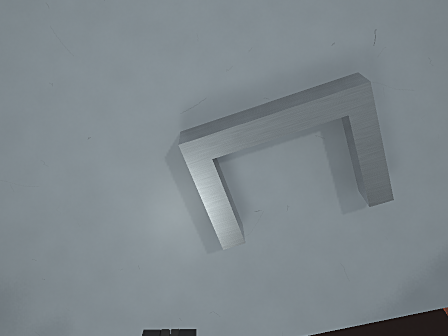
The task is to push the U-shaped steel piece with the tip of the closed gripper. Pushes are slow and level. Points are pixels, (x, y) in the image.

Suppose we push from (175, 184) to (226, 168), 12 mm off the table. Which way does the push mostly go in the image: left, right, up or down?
right

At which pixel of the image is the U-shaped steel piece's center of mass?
(282, 150)

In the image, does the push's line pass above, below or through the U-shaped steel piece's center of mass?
Through it

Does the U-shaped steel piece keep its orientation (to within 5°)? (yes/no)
yes
